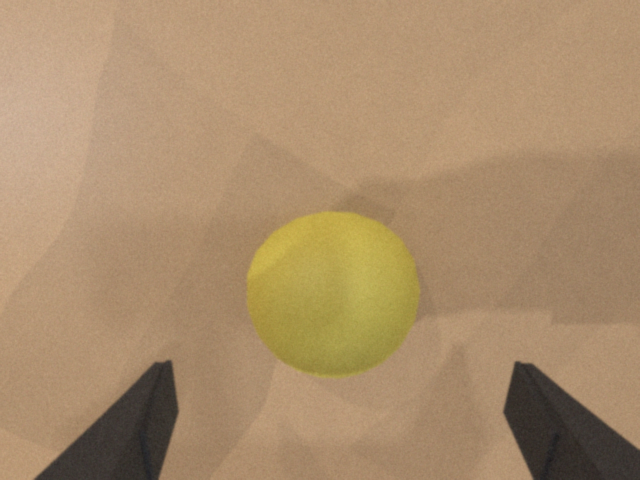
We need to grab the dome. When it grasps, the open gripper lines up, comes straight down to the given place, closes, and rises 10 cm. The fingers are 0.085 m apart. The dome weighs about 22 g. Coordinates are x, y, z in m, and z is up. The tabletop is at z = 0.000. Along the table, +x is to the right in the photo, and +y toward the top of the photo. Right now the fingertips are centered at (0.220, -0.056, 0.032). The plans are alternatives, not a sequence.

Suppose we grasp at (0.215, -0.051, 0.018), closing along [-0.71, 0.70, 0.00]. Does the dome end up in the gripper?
No

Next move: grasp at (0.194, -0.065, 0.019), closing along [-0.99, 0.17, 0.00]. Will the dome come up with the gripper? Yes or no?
No

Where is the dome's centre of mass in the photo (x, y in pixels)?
(333, 308)
